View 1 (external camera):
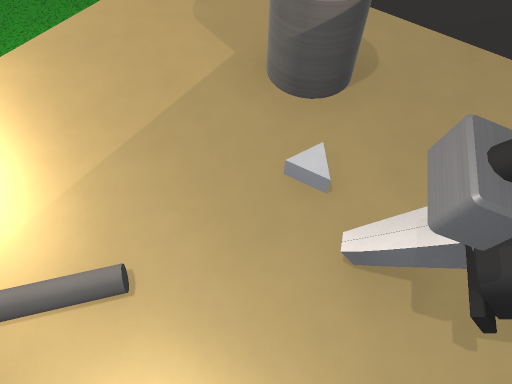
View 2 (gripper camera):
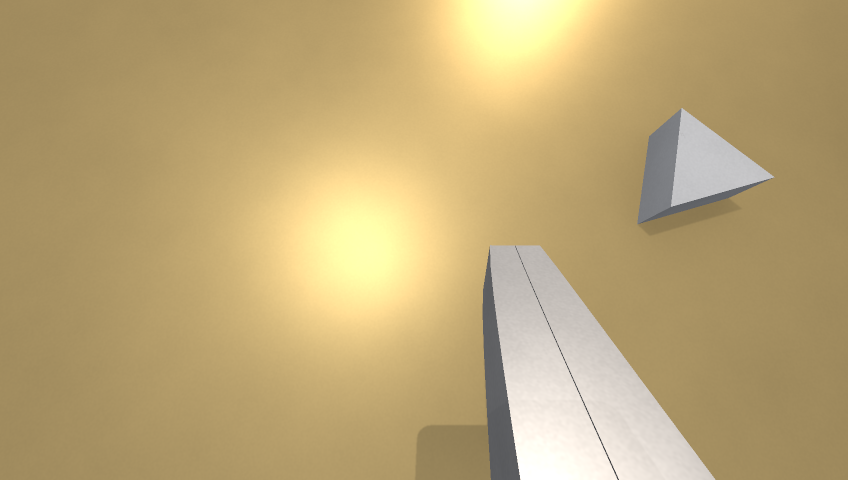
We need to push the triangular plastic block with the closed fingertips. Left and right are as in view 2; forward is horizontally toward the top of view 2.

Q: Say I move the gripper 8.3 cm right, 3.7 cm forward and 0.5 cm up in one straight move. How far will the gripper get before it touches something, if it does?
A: About 4.5 cm
